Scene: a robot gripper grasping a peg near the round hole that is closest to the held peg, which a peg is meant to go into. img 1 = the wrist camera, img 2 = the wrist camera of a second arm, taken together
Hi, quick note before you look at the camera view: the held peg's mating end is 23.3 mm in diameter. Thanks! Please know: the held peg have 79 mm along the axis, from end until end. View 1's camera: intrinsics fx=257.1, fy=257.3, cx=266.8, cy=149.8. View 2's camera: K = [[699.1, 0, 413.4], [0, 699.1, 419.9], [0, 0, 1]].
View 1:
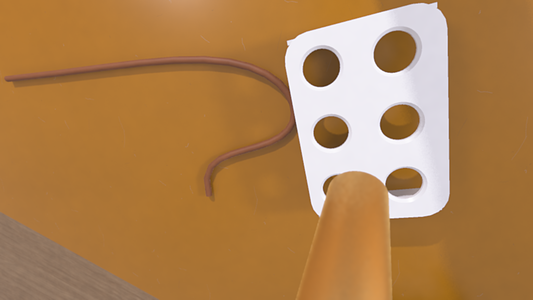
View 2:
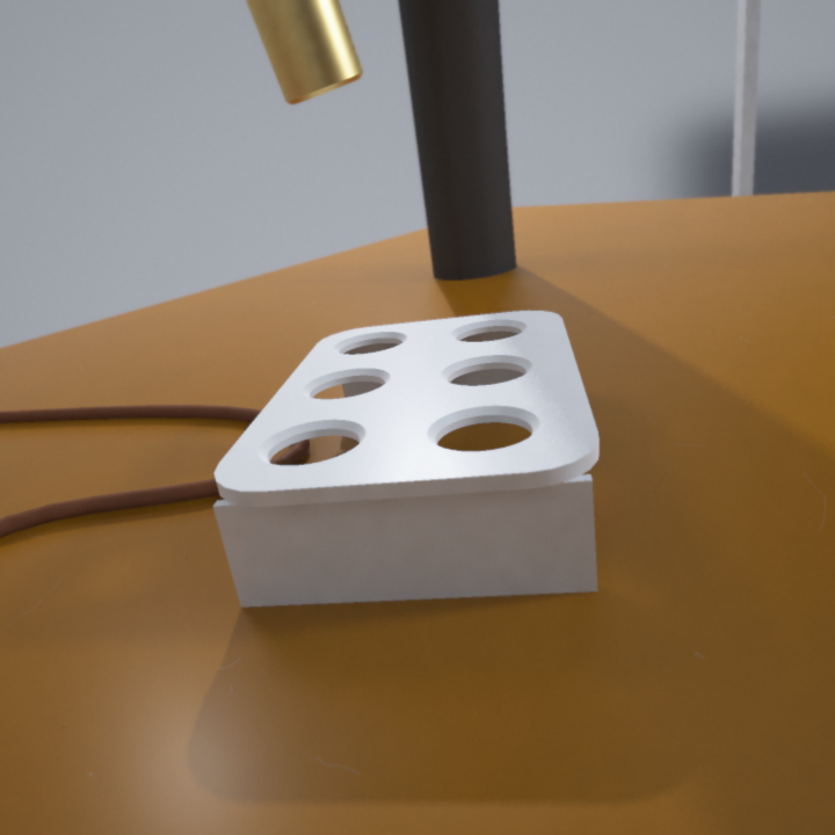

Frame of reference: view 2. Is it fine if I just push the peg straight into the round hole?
No. Swing the peg's tail end 12 deg to the right and 5 deg away from the viewer, pivoting on its tip. Shift the peg 0.009 m to the left and 0.004 m away from the viewer. Then push it straight in.
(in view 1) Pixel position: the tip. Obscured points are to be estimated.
(357, 193)
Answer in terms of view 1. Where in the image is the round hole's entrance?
(330, 133)
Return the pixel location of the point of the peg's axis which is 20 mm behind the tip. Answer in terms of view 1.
(352, 228)
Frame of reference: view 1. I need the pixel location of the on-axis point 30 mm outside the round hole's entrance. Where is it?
(330, 147)
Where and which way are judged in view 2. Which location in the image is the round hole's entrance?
(346, 382)
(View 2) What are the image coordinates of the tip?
(326, 91)
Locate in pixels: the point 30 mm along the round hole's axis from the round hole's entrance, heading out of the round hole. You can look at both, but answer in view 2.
(330, 294)
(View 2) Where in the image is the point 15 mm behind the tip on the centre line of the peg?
(304, 34)
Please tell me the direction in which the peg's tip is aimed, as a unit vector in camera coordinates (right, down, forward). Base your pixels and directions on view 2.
[0.33, 0.83, 0.46]
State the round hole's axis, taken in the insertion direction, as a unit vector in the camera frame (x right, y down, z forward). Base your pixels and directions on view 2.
[0.14, 0.92, 0.37]
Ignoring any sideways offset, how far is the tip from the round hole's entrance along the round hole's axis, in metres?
0.087 m
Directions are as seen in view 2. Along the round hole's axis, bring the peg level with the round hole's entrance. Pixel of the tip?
(375, 382)
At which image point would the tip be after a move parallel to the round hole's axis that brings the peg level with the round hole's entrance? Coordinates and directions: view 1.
(345, 134)
